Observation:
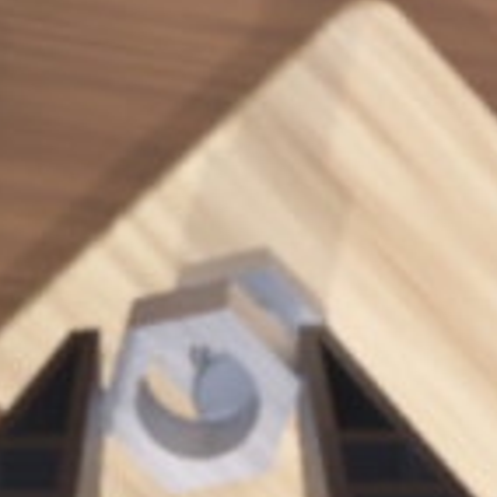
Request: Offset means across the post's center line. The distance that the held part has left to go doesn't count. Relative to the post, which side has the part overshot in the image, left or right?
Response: Left
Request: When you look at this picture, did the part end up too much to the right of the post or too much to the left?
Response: left
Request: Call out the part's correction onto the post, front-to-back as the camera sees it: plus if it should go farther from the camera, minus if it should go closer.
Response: +3.9 mm
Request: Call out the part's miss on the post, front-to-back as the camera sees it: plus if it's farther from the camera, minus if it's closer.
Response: -3.9 mm
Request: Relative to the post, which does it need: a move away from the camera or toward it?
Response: away
